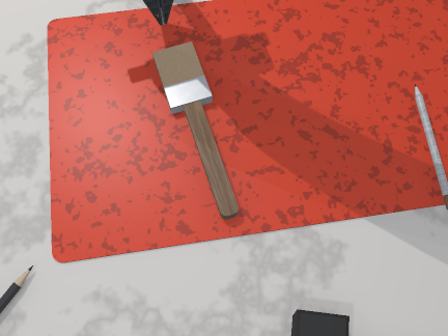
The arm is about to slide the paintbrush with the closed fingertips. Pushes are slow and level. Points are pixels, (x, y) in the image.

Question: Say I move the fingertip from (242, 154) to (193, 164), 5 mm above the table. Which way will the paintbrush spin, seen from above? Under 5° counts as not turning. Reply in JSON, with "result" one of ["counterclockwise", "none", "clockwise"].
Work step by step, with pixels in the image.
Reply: In the image, it goes mostly left.
The center of mass is at (194, 110).
The push's line passes below the center of mass.
Pushing left, below the center of mass, turns it clockwise.
Answer: {"result": "clockwise"}
